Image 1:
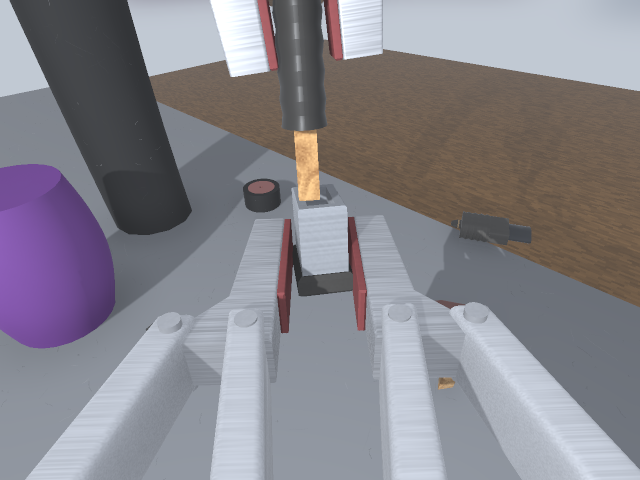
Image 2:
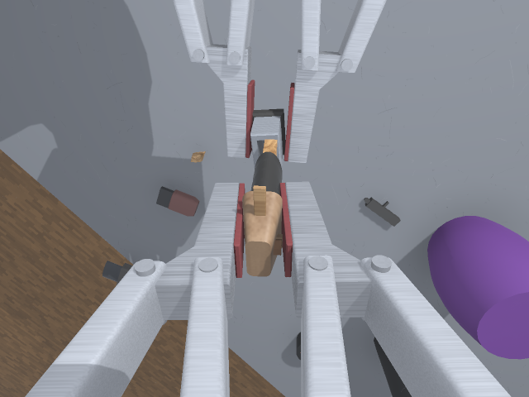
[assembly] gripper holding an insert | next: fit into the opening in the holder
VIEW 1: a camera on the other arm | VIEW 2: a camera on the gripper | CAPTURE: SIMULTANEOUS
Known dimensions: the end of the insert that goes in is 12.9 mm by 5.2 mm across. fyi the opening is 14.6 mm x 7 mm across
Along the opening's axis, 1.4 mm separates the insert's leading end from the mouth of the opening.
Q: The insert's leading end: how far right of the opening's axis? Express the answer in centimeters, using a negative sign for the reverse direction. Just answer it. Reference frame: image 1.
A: -0.21

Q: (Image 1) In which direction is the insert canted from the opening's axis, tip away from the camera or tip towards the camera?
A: towards

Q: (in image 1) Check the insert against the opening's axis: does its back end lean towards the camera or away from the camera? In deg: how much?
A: 2 deg away

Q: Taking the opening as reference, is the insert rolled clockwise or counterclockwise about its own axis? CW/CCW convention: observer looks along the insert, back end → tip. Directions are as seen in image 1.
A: clockwise

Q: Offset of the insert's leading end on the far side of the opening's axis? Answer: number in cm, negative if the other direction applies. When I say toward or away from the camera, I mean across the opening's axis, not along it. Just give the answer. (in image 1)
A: -0.26

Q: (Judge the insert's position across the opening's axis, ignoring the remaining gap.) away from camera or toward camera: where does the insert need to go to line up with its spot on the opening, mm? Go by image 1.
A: away from camera, 2.6 mm
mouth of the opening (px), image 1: (317, 195)
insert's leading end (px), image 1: (308, 193)
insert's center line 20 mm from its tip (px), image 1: (303, 112)
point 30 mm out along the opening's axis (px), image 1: (310, 73)
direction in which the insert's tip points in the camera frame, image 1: [0.05, 0.93, 0.37]
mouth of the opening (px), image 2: (266, 155)
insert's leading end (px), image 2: (271, 151)
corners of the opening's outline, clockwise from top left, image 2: (256, 140), (273, 139), (275, 169), (260, 169)
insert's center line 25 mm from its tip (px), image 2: (266, 187)
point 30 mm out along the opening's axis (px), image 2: (260, 196)
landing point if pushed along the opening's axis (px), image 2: (271, 150)
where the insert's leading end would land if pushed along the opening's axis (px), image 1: (309, 199)

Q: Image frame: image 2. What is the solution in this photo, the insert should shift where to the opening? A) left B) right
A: A

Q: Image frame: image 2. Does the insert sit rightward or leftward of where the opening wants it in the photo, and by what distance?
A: Rightward, 1.9 mm
